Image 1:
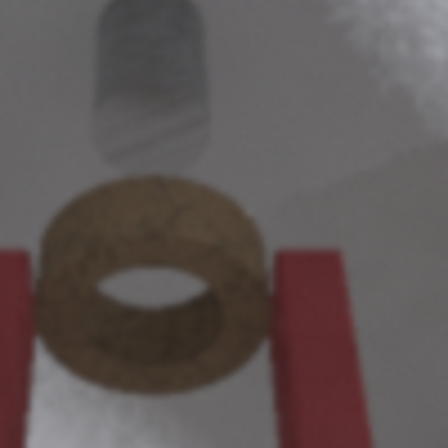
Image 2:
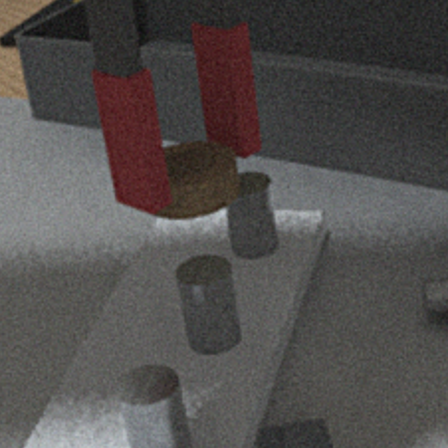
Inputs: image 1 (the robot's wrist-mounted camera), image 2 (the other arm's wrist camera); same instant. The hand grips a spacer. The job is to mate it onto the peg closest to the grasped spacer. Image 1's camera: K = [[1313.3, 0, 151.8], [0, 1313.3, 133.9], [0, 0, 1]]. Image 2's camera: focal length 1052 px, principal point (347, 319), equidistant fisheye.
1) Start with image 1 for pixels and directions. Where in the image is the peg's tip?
(151, 132)
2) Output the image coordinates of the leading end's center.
(152, 258)
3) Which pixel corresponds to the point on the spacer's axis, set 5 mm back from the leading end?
(152, 290)
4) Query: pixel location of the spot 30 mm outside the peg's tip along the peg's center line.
(150, 303)
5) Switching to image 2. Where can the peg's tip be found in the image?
(203, 269)
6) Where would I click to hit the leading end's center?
(190, 195)
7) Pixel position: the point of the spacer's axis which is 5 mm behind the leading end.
(188, 178)
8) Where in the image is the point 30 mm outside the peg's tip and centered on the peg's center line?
(187, 171)
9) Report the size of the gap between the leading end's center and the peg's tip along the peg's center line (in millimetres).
23.1 mm
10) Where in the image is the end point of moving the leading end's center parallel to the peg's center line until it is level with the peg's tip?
(203, 270)
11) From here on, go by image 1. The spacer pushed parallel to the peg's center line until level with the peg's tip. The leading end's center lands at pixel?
(152, 131)
